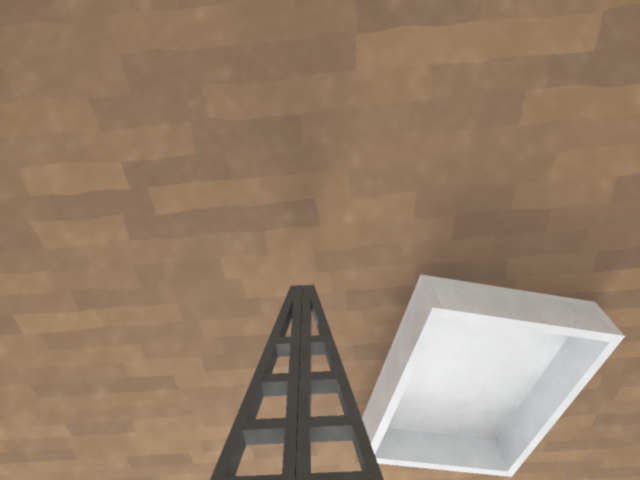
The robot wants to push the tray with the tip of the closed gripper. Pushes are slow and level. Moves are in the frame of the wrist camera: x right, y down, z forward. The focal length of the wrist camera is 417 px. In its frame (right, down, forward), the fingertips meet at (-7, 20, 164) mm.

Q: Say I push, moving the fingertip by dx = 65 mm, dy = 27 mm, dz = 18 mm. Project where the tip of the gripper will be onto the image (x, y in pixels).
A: (453, 347)

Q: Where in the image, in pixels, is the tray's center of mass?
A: (468, 380)

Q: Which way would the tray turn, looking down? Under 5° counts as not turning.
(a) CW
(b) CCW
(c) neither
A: a

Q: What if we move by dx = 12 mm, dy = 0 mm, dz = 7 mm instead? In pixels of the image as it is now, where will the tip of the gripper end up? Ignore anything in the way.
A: (333, 288)

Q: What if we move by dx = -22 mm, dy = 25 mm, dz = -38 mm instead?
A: (225, 389)
